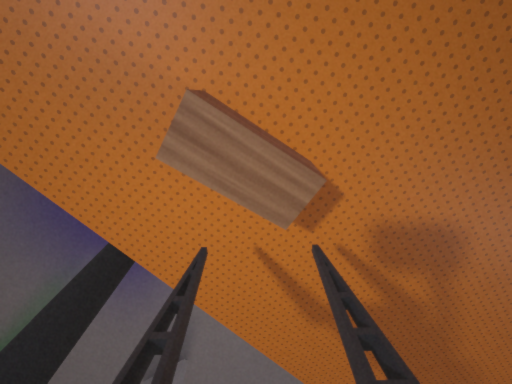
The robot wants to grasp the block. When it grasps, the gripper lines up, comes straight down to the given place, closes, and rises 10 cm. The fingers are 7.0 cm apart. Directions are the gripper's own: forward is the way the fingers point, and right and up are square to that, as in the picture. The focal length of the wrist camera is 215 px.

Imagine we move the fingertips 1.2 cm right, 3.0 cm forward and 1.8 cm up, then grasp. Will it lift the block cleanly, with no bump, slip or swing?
No.
